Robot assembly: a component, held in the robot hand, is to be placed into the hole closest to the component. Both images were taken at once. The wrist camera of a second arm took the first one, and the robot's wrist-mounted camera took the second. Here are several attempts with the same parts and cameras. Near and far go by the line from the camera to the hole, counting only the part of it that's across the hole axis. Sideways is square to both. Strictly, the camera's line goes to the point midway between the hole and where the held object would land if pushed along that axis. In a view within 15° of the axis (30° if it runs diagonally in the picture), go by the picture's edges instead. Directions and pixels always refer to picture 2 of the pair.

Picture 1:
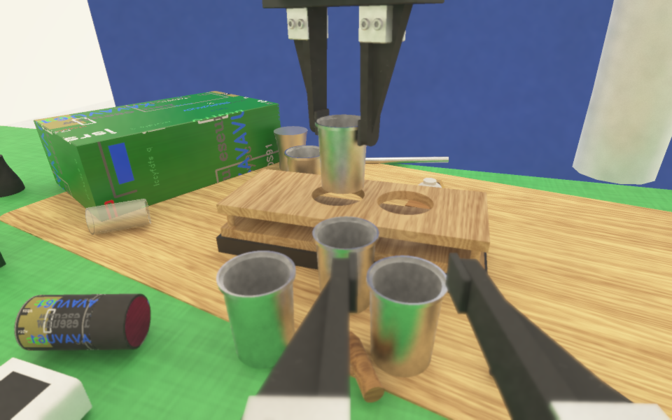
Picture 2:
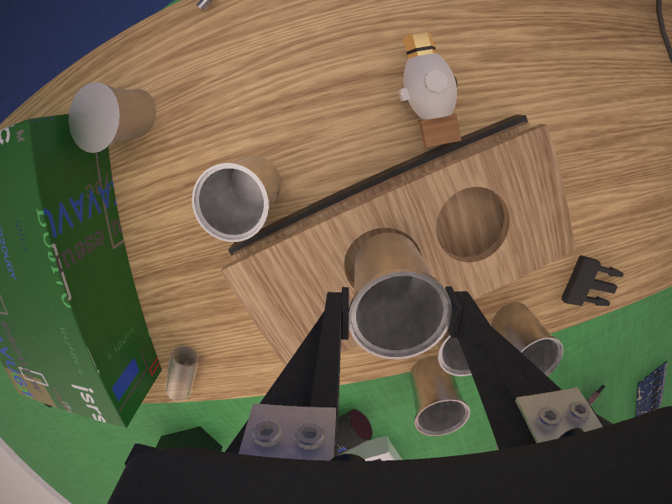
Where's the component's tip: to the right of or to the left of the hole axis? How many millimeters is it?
2.0 mm right
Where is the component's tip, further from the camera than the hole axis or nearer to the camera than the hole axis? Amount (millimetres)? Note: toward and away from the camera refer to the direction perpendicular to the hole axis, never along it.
3.1 mm nearer
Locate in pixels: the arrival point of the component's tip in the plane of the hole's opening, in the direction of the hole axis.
(386, 258)

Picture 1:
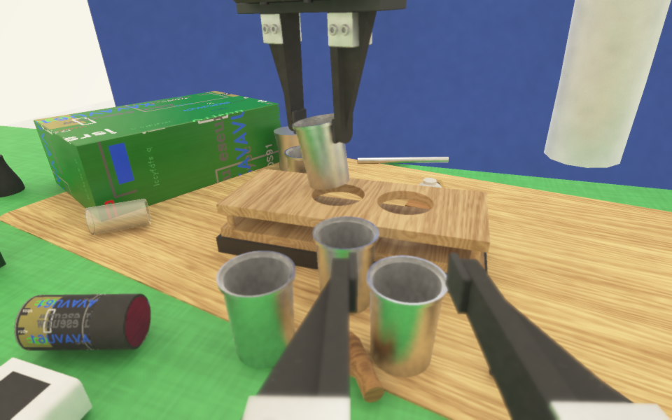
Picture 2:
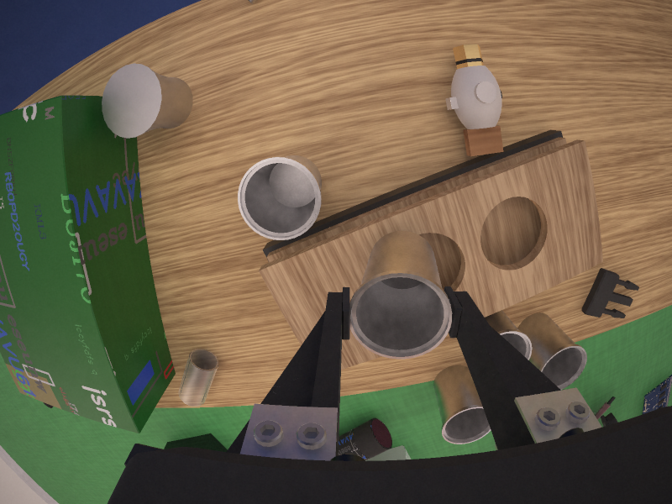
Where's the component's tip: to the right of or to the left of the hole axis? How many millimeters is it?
8.7 mm left
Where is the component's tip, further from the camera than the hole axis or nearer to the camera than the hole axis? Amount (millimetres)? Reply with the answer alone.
11.0 mm nearer
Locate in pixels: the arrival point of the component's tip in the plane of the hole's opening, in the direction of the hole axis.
(401, 258)

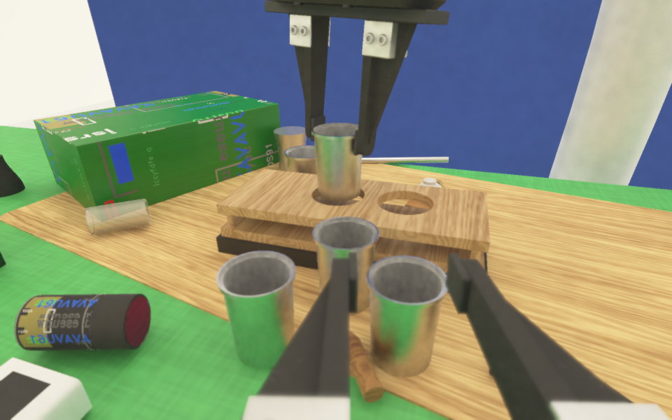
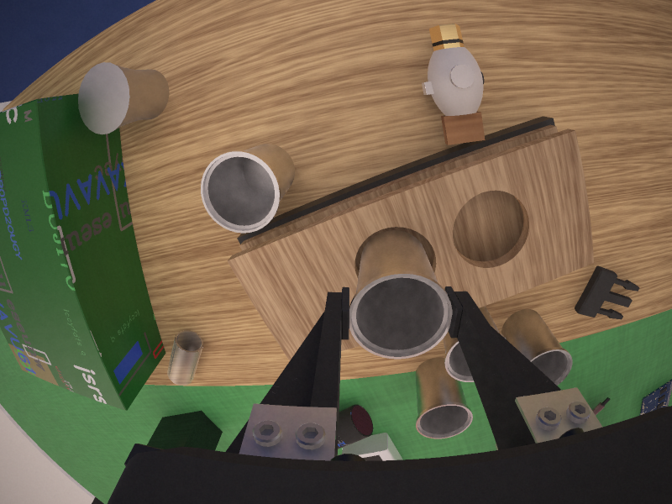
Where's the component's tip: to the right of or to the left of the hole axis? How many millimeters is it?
0.7 mm left
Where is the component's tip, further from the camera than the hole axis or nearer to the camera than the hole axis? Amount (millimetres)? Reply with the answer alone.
2.4 mm nearer
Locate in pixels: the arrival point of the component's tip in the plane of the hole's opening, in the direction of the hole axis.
(393, 260)
